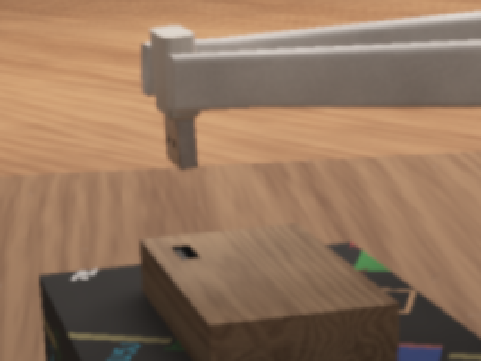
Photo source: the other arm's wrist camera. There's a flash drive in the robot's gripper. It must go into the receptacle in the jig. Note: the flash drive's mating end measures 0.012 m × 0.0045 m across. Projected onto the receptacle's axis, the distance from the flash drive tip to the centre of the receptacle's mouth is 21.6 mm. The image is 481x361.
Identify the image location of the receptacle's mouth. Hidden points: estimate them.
[185, 252]
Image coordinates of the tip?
[182, 163]
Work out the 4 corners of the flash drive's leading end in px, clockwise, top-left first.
[166, 159], [184, 156], [198, 167], [180, 170]
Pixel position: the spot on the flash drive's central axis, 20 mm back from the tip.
[175, 77]
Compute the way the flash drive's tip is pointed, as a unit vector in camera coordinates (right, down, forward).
[0.08, 0.91, 0.40]
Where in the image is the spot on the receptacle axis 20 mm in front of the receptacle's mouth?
[182, 170]
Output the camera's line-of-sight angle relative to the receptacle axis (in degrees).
73.8
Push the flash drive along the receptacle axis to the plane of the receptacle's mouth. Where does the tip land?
[185, 252]
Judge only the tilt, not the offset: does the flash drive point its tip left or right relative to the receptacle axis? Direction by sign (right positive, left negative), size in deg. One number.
2.5
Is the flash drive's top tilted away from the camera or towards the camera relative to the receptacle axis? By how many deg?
1.9° towards
